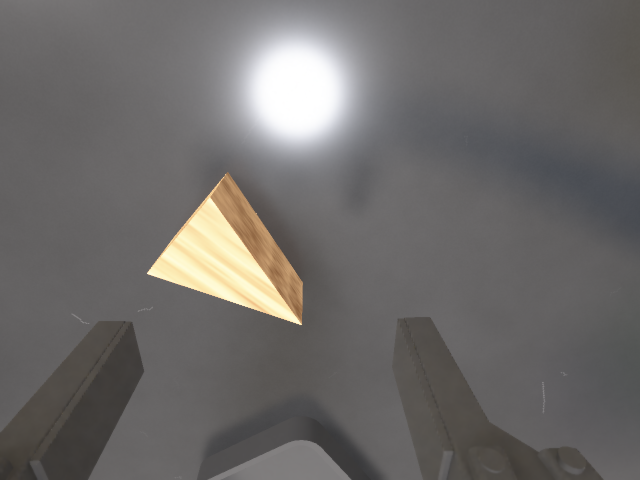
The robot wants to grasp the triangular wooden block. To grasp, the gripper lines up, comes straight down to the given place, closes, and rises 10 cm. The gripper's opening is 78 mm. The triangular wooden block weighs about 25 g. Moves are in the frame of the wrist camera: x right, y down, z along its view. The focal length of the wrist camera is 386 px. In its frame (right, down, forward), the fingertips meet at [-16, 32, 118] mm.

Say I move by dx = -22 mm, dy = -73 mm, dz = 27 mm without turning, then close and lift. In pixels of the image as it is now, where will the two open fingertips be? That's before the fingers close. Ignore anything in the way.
[114, 132] and [322, 132]

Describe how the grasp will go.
The fingers miss it, and close on air.

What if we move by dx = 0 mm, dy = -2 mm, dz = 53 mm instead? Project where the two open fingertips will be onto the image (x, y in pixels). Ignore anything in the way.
[195, 309] and [371, 307]

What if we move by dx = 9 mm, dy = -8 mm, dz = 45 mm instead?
[210, 297] and [394, 295]

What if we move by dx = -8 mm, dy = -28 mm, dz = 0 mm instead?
[114, 255] and [370, 253]
